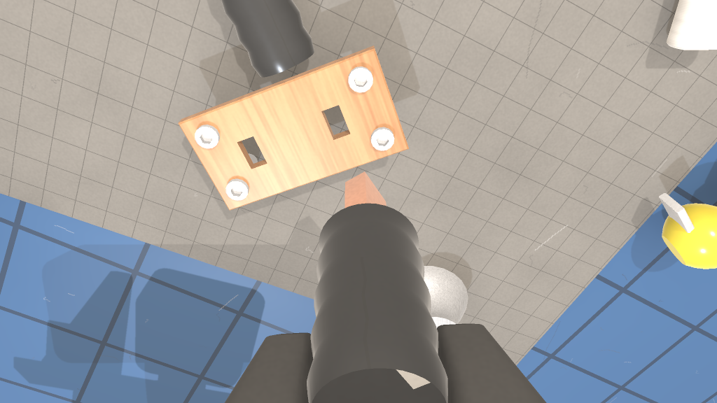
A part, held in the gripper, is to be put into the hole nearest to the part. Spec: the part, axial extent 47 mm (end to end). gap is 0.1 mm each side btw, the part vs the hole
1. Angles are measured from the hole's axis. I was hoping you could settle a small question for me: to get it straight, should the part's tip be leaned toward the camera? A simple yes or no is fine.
No

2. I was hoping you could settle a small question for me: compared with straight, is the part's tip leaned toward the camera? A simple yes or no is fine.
Yes

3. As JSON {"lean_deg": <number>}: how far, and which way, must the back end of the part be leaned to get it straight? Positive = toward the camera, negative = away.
{"lean_deg": 2}

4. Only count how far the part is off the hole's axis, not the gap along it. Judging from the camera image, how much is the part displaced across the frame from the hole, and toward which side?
6 mm toward the right

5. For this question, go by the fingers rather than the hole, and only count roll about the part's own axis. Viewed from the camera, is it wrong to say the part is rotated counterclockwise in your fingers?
No

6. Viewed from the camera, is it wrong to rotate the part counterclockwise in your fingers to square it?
Yes

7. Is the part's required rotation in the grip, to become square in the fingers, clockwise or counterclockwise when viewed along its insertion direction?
Clockwise

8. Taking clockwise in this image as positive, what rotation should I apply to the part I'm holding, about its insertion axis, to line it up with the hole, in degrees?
+12°

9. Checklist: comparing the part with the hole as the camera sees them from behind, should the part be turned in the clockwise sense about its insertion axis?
Yes

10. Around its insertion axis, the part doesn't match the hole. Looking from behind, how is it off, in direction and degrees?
Counter-clockwise by 12°

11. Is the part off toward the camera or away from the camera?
away from the camera

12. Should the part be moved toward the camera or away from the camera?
toward the camera
